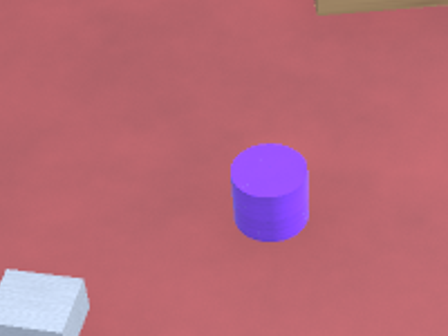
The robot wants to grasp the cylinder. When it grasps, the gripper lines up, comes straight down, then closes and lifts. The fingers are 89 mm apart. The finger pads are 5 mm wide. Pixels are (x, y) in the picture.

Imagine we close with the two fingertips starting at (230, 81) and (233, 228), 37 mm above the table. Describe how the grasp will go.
The fingers miss it, and close on air.
